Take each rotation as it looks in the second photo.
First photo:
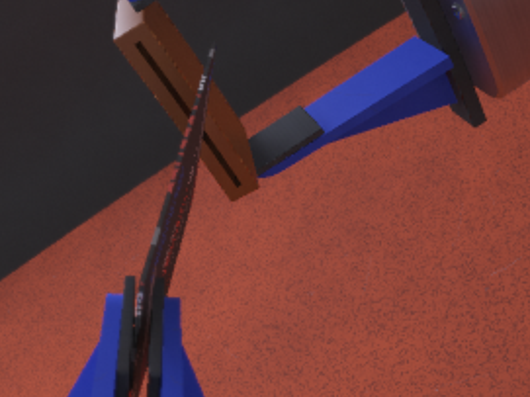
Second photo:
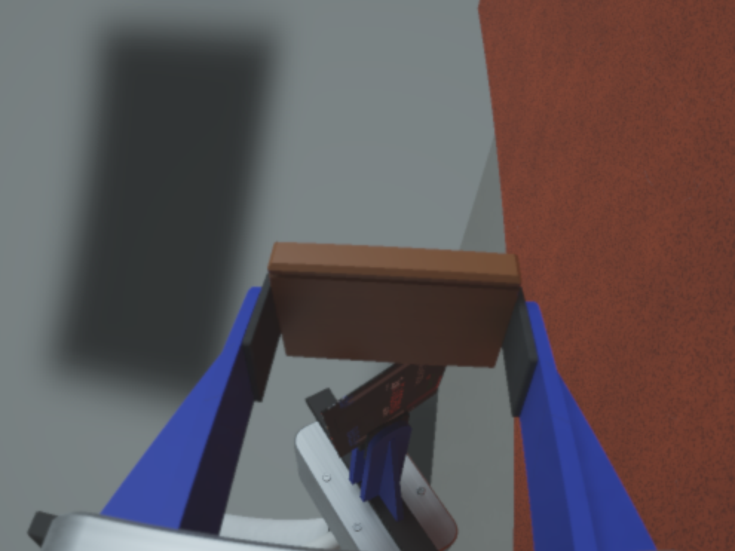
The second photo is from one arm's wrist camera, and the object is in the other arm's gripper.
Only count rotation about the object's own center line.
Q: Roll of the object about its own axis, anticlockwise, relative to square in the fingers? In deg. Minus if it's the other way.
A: +2.4
